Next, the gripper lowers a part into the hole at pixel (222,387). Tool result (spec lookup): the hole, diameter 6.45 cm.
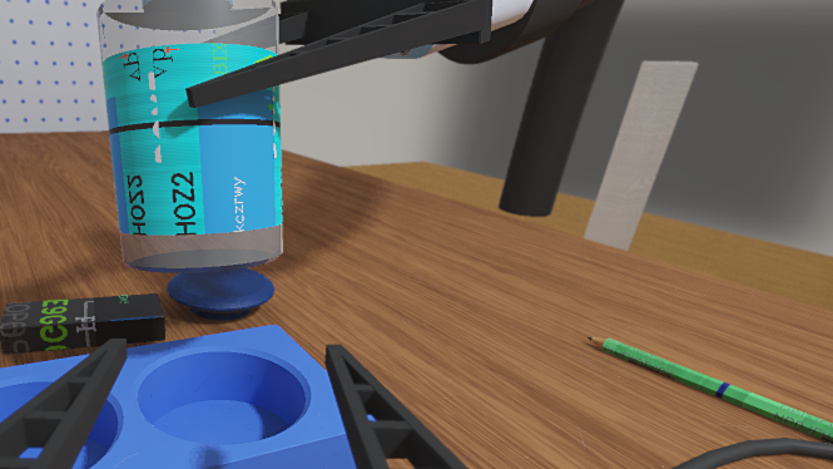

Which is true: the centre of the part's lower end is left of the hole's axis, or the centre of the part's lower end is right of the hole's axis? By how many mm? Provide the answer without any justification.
7.4 mm left
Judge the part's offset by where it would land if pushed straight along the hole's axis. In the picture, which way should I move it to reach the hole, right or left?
right
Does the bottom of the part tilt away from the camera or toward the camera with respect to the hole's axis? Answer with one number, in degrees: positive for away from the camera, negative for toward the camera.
-10.6
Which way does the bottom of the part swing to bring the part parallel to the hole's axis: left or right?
left
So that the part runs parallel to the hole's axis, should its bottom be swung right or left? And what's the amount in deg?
3.7° left
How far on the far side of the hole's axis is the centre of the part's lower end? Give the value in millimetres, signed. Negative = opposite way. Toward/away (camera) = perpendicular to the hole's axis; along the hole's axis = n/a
26.3
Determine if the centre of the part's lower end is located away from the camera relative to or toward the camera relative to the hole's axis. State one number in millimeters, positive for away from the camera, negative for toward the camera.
26.3
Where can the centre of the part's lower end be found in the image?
[203, 259]
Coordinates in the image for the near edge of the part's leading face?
[201, 272]
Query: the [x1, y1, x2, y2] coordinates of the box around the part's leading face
[129, 248, 277, 272]
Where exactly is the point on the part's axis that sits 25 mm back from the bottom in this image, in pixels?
[199, 193]
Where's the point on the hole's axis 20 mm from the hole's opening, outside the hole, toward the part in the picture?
[222, 341]
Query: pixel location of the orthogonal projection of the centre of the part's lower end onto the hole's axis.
[223, 284]
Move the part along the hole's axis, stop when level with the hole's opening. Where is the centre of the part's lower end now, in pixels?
[203, 354]
